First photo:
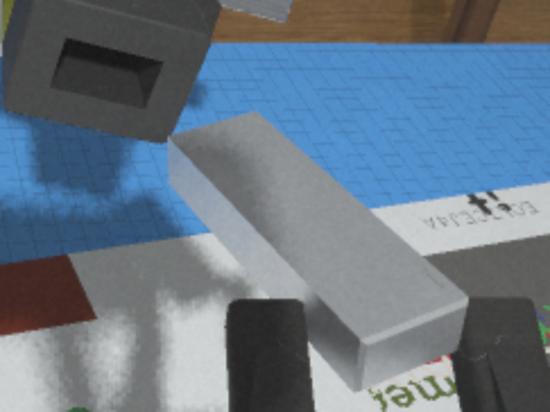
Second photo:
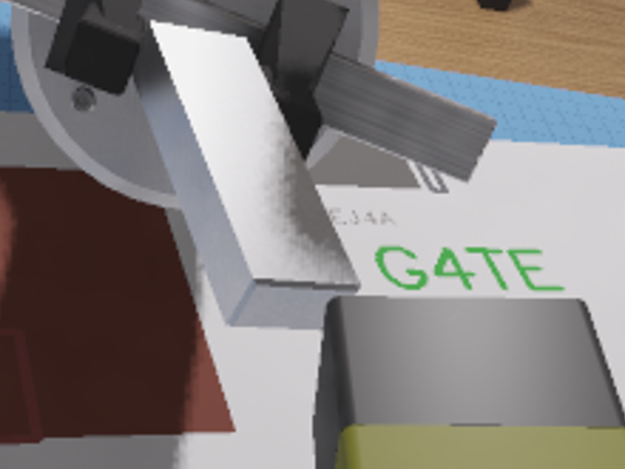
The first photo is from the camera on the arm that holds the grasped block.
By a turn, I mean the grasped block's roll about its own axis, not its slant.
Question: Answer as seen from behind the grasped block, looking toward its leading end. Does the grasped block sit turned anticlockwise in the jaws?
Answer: yes
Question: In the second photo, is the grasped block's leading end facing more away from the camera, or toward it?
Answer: toward
